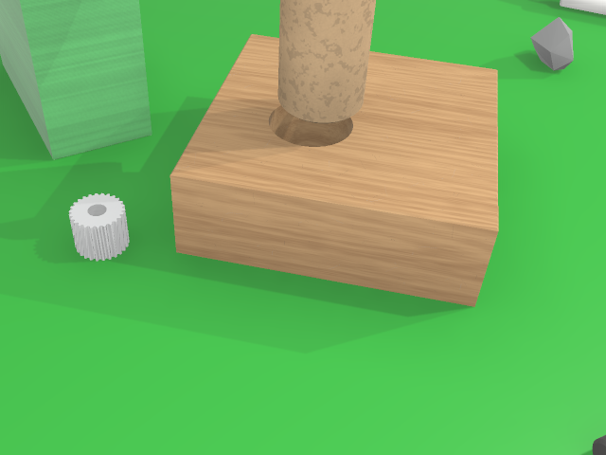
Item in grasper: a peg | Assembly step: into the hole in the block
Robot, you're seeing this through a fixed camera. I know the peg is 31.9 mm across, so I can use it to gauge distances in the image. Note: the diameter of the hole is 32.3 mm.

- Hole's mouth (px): (310, 122)
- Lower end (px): (320, 99)
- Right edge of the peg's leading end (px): (359, 102)
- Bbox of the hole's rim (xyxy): [268, 100, 353, 146]
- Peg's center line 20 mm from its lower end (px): (324, 53)
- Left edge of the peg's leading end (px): (282, 97)
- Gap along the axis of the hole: 10 mm
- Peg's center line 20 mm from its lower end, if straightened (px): (324, 50)
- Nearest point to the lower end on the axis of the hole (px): (312, 100)
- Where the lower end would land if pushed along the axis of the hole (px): (318, 121)

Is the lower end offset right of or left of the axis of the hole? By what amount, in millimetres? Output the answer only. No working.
3 mm right

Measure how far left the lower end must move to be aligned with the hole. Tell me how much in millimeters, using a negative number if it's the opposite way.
3

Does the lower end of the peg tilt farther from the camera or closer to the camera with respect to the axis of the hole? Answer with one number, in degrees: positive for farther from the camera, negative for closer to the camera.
4
